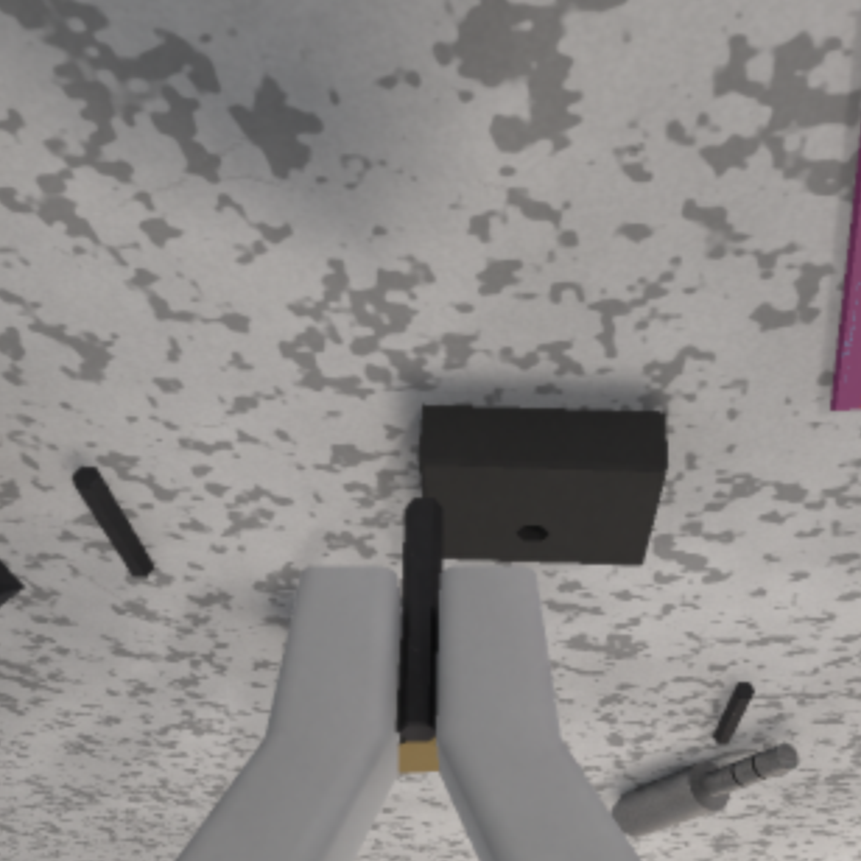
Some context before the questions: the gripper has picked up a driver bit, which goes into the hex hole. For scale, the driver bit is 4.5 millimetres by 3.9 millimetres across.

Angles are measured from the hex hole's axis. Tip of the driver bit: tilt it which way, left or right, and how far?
3° to the right
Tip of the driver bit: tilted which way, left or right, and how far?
3° to the left
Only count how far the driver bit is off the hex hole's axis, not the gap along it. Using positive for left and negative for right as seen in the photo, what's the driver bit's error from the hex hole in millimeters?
+14.3 mm
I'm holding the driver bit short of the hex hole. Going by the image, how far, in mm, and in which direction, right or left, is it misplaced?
14.3 mm, left
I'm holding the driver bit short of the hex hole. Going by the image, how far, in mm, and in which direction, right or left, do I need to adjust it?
14.3 mm, right
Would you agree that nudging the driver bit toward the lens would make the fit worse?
Yes
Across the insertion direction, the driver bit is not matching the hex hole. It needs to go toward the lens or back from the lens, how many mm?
Back from the lens, 28.6 mm.
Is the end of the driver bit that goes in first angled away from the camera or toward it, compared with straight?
away
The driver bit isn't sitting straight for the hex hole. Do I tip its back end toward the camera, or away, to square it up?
Away
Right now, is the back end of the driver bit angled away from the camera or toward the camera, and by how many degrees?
Toward the camera, 11 degrees
